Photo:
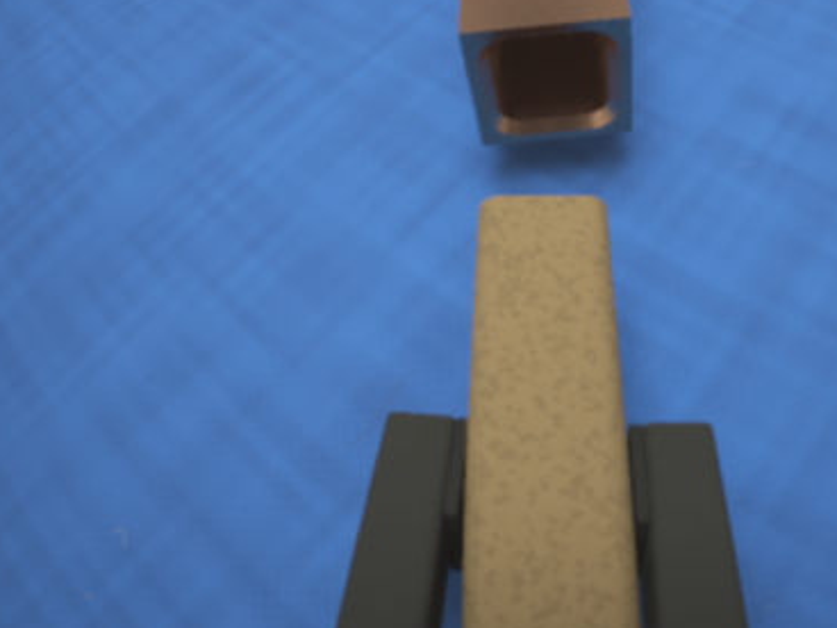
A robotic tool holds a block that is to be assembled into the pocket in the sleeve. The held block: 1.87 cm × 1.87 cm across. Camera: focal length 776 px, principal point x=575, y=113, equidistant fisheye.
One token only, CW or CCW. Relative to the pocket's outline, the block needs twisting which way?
CCW
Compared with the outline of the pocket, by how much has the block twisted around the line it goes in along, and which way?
Clockwise, 6°.
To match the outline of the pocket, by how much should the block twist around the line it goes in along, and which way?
Anticlockwise, 6°.
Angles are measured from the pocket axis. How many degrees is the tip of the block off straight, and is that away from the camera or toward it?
5°, away from the camera
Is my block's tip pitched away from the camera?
Yes.
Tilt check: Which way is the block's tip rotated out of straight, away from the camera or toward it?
The tip is rotated 5° away from the camera.
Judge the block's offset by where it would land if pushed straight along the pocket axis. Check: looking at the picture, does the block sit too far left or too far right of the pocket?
Too far left
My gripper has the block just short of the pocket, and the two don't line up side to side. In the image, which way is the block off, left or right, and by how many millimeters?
Left, 3 mm
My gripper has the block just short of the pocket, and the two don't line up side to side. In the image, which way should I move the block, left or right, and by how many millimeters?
Right, 3 mm
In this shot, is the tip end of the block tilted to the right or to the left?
It's tilted to the right.
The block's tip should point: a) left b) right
a
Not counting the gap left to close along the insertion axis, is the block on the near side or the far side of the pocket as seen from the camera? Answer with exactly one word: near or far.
far
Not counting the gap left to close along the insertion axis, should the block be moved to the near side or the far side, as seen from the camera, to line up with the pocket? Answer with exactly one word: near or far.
near
